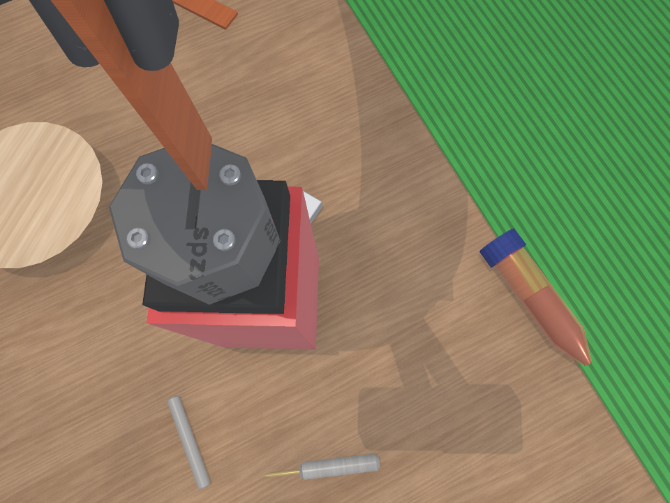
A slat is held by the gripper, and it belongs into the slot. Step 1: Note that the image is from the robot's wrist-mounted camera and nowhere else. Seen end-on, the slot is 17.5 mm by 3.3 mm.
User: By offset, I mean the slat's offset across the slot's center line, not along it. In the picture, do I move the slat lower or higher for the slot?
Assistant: Move it lower in the picture.
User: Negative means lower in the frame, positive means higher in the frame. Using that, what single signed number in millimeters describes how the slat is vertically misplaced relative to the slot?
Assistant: +10.0 mm
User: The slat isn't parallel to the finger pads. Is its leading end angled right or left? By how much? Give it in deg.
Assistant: Right, 4°
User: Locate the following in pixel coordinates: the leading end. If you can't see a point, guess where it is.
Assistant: [204, 164]
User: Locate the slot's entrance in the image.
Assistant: [193, 201]
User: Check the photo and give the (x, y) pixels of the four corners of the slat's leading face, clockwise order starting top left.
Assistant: [202, 138], [212, 138], [207, 190], [197, 190]
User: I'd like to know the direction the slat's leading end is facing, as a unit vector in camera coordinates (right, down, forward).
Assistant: [0.02, 0.27, 0.96]
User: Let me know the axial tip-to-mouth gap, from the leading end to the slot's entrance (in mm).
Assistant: 5.3 mm
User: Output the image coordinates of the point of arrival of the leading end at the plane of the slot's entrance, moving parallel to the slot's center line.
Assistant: [209, 171]
